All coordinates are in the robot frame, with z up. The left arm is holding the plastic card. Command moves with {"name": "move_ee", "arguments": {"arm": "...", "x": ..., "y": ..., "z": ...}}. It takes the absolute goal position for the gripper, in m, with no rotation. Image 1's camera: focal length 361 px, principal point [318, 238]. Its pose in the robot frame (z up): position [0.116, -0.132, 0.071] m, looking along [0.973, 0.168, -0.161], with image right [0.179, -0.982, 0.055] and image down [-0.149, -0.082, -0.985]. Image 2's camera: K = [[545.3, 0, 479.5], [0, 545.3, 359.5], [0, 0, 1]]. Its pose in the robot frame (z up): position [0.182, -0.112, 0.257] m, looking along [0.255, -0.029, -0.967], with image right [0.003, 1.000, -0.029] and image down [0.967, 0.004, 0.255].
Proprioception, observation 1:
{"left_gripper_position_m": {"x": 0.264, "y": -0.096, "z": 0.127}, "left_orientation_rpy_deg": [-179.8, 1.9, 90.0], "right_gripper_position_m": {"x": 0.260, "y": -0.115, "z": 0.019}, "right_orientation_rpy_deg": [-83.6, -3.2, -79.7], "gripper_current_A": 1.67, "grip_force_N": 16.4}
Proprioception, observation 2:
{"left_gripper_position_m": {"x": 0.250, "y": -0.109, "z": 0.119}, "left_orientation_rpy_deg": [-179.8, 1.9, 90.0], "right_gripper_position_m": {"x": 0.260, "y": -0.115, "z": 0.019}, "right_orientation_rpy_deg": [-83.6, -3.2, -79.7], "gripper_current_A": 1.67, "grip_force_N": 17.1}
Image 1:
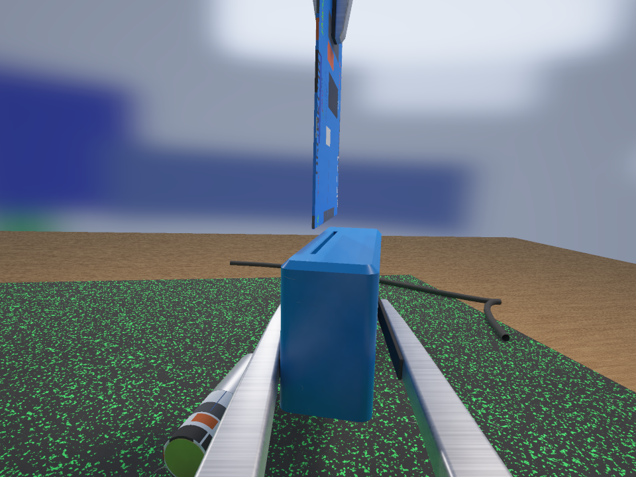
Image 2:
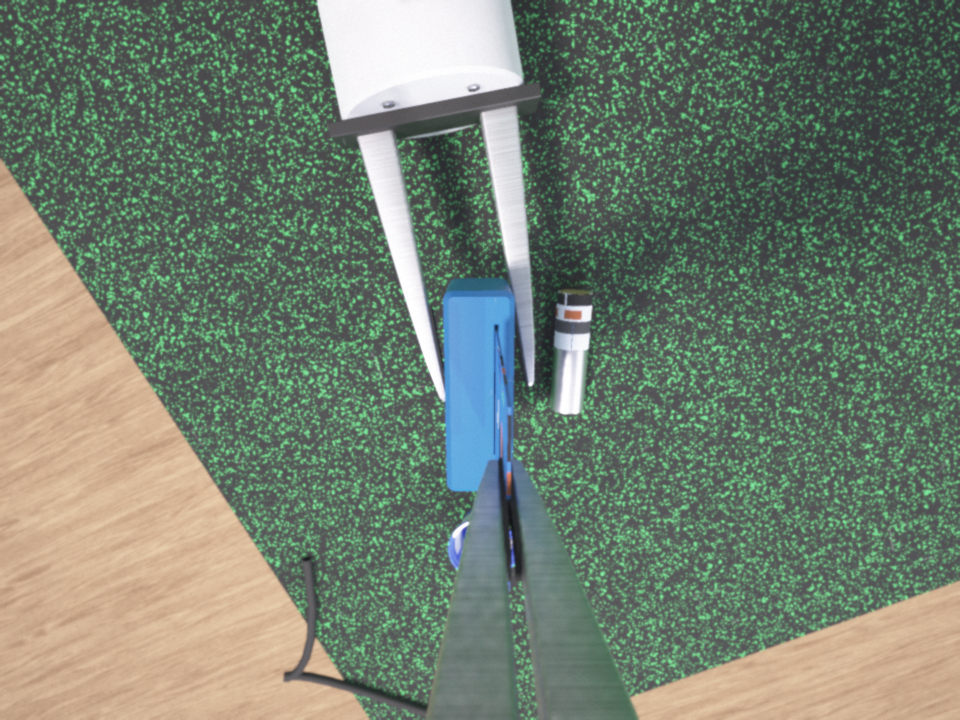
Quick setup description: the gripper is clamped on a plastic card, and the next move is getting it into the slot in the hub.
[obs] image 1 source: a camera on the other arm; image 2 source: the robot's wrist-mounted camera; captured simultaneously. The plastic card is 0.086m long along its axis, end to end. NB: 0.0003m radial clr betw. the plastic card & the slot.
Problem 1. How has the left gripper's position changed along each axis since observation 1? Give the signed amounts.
{"x": -0.014, "y": -0.013, "z": -0.008}

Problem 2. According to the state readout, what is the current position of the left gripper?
{"x": 0.250, "y": -0.109, "z": 0.119}

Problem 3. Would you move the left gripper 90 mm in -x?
{"name": "move_ee", "arguments": {"arm": "left", "x": 0.160, "y": -0.109, "z": 0.119}}
